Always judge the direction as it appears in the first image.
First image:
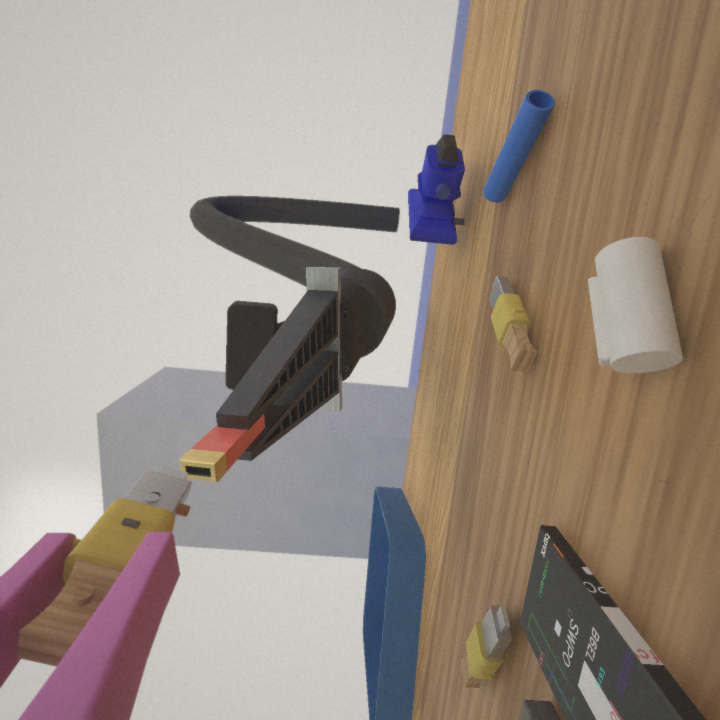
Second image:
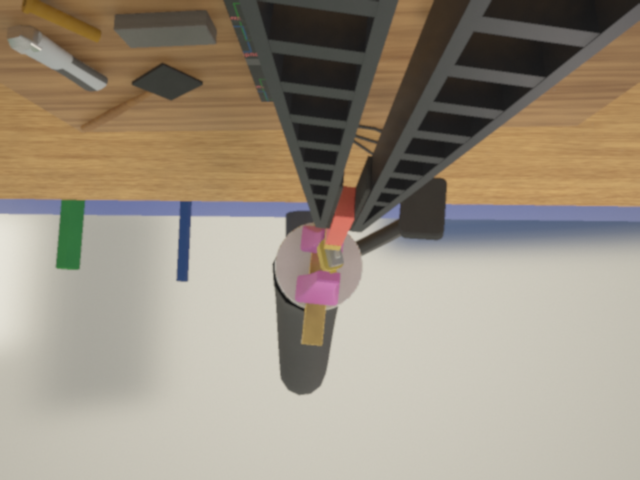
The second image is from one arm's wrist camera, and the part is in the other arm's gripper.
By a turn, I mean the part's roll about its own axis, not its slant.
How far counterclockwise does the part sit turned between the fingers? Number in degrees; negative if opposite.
-19
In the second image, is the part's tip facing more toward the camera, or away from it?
toward
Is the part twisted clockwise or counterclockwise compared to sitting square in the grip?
clockwise
